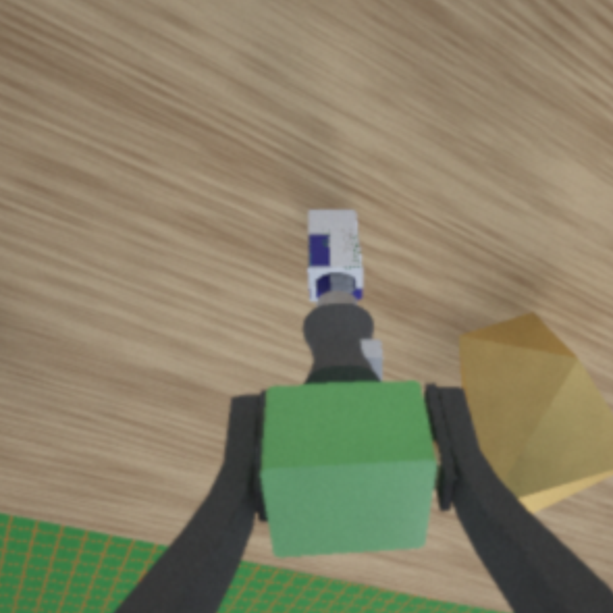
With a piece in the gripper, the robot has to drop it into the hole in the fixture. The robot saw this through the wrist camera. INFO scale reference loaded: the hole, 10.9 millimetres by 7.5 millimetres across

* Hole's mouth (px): (335, 284)
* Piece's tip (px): (336, 301)
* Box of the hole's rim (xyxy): [314, 272, 356, 297]
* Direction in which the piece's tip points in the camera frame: [-0.10, -0.67, 0.74]
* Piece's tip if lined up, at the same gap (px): (336, 301)
